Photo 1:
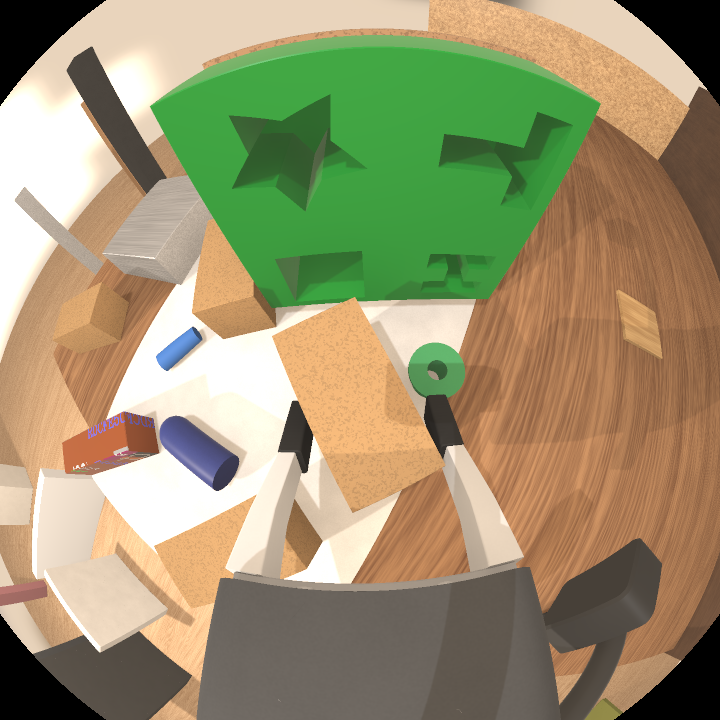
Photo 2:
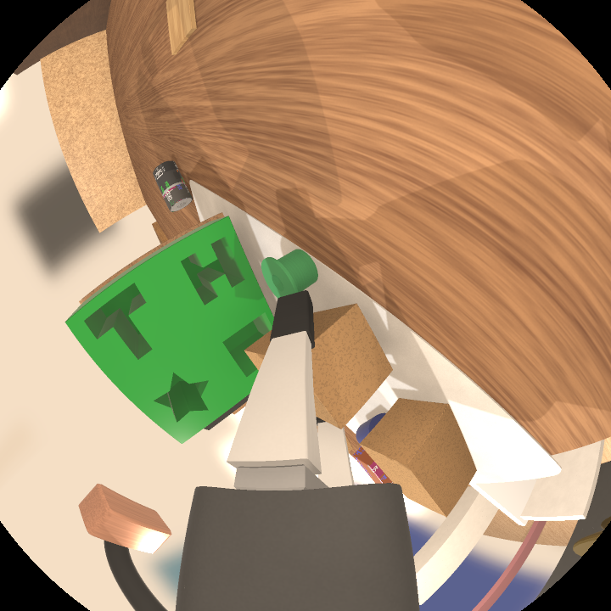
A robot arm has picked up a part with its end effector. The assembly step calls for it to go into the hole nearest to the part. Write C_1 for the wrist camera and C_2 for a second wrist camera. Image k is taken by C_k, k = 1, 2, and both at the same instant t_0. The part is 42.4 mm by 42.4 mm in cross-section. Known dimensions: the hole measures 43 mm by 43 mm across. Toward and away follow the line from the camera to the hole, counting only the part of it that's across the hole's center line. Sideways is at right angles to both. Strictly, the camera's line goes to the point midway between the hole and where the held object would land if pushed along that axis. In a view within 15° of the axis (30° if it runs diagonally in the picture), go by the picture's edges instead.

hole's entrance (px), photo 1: (324, 279)
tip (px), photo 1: (320, 332)
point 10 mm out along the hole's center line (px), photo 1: (323, 294)
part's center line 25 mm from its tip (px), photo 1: (340, 374)
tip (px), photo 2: (281, 356)
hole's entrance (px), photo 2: (255, 346)
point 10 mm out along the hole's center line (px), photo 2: (260, 350)
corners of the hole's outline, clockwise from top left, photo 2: (222, 342), (264, 312), (283, 348), (246, 377)
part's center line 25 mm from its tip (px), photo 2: (295, 358)
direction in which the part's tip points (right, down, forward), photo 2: [-0.46, 0.13, 0.88]
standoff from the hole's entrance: 28 mm
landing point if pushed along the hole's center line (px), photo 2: (263, 342)
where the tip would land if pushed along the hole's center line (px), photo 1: (322, 287)
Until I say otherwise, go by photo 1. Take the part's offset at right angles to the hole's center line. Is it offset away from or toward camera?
Away
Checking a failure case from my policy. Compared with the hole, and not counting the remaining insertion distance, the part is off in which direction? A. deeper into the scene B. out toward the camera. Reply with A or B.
A
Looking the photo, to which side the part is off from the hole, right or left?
Left
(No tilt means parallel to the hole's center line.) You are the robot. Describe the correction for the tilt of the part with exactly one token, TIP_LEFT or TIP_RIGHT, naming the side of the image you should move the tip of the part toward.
TIP_RIGHT
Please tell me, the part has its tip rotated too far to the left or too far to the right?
Too far to the left.
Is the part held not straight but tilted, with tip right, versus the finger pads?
no
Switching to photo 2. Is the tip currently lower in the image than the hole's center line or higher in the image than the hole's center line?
higher
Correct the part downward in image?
Yes
